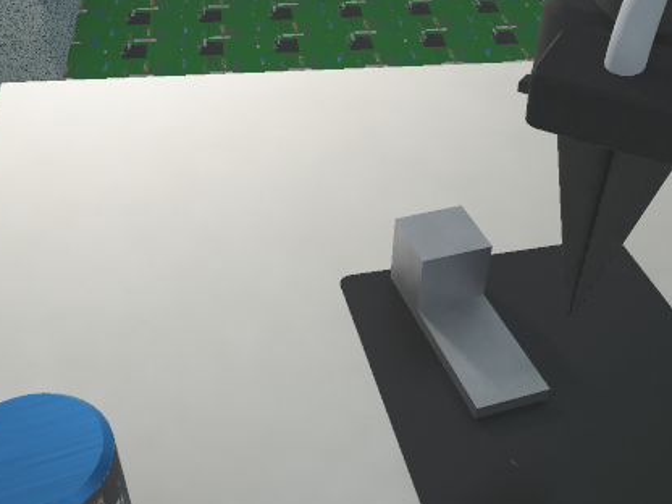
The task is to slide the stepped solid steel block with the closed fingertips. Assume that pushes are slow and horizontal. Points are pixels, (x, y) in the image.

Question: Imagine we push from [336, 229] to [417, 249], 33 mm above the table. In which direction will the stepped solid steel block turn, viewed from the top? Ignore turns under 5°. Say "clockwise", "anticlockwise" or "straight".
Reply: clockwise
